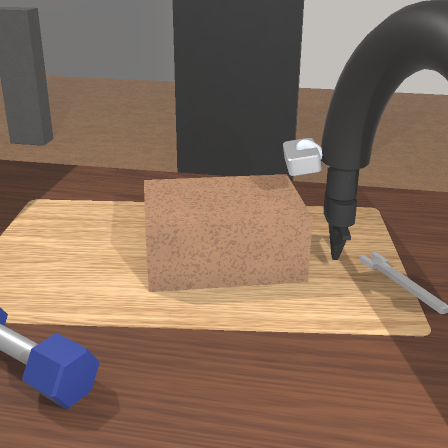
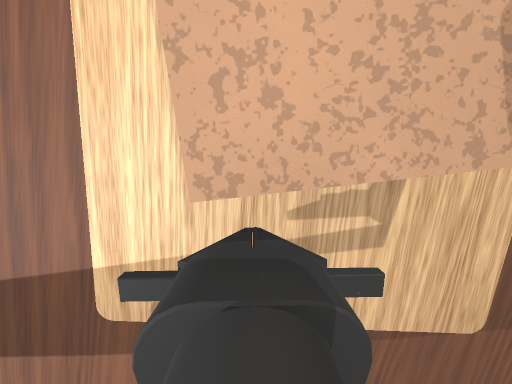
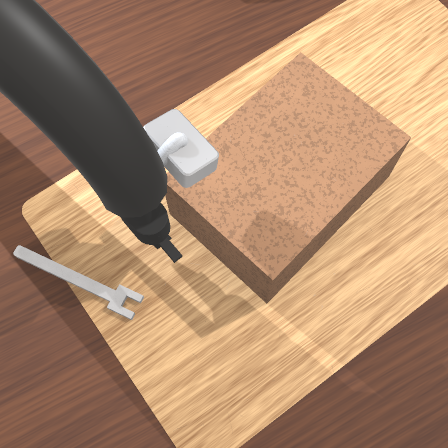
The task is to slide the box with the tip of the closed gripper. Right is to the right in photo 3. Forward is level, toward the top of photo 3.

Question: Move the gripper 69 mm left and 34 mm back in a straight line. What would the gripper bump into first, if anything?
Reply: Nothing
